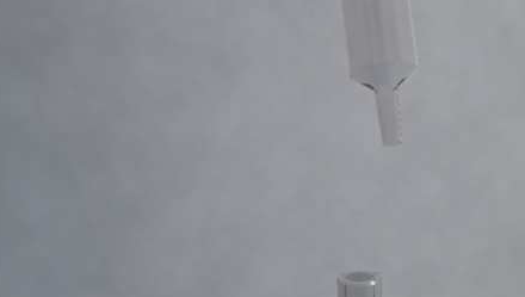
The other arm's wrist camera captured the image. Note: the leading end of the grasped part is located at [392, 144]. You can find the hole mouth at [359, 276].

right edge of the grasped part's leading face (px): [402, 142]
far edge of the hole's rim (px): [359, 272]
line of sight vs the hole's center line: 71°
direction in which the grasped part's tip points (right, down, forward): [0.10, 0.99, -0.14]
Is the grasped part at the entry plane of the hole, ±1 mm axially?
no
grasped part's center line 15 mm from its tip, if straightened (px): [391, 58]
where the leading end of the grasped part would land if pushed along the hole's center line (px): [394, 275]
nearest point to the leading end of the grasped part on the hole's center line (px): [355, 145]
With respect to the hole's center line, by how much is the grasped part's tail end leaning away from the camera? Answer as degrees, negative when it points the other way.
20
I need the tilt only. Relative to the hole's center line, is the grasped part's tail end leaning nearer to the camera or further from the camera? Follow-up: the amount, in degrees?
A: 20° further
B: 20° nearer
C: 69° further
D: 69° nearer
A
